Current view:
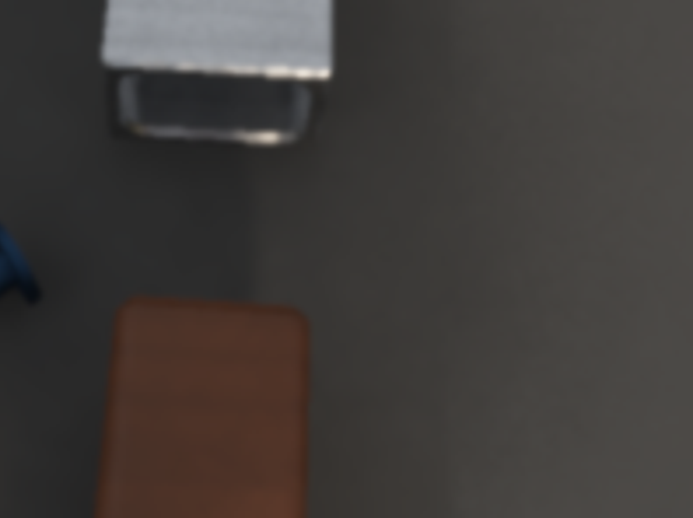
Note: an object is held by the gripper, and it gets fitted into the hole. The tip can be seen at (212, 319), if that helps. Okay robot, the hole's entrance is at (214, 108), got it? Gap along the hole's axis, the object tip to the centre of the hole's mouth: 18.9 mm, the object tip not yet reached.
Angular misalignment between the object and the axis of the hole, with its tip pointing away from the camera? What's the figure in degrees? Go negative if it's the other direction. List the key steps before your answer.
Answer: If it were straight, the object would be seen about 72° from end-on
It's seen about 73° from end-on
Its rear end leans 73 - 72 = 1° further from the camera, so its tip points nearer to the camera
Final answer: -1
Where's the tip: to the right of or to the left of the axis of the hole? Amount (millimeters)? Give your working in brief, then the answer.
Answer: Tip at (212, 319), hole at (214, 108)
Gap along the axis ≈ 18.9 mm
Pushed straight in, it lands at (224, 98)
Its miss has a component of 9.9 px to the right
Scale that way ≈ 11.3 px/mm
Offset = 9.9 / 11.3 = 0.9 mm
Final answer: 0.9 mm right
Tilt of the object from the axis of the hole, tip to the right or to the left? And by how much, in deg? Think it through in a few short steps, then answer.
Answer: Tip at (212, 319)
10 mm back along its center line: (204, 456)
If it were straight, that would be at (205, 456)
The difference has a component of 0.9 px to the left
At about 13.23 px/mm, that's 0.9 / 13.23 = 0.1 mm
Its rear end leans asin(0.1 / 10) = 1° that way, so its tip points to the right
Final answer: 1 degree right
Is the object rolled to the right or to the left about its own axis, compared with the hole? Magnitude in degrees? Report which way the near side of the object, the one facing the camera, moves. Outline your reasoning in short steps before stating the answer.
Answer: Across its tip, its midline runs from (130, 314) to (294, 325)
Matched to the hole, that would run from (130, 314) to (294, 325)
So it's rolled about 0°
Final answer: 0 degrees
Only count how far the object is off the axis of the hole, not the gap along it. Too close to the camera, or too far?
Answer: Too close.
